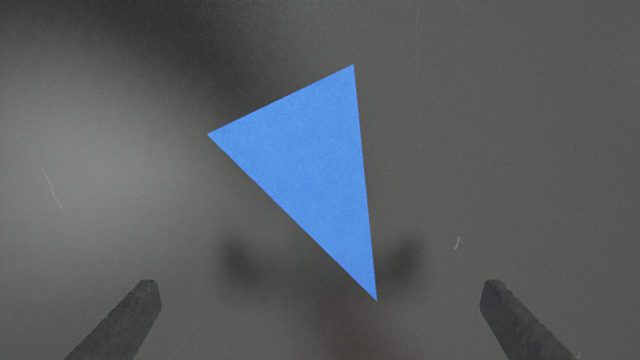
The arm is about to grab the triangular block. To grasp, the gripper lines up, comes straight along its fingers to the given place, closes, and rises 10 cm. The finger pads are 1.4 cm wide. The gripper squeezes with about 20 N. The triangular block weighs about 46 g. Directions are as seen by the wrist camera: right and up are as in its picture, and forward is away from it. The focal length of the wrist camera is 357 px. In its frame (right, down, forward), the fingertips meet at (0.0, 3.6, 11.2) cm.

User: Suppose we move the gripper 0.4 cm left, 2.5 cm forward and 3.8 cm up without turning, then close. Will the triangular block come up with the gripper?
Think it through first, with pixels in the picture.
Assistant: Open fingertips: (179, 174) and (442, 174)
Their height above the table: 1.9 cm
Way in: clear.
The fingers overlap it by 0.2 cm from their tips.
They meet a corner or a slope.
That's too steep for friction to hold.
Answer: No

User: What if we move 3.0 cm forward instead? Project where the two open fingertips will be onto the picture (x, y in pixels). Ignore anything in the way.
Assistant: (193, 270) and (447, 270)

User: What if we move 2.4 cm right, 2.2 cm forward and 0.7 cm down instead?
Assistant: (249, 293) and (518, 293)

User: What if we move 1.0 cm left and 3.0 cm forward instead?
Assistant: (167, 269) and (421, 269)

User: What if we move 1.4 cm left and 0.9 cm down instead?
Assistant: (114, 323) and (436, 324)
